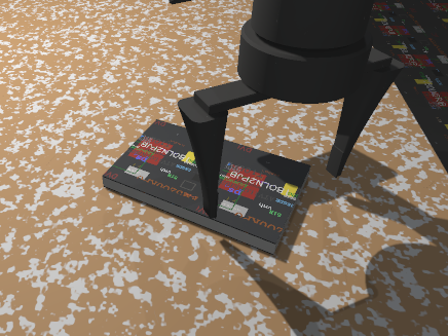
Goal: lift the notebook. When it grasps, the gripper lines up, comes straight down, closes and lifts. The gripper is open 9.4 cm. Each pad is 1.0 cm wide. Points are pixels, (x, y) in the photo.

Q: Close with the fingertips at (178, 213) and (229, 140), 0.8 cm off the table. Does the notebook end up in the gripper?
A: Yes
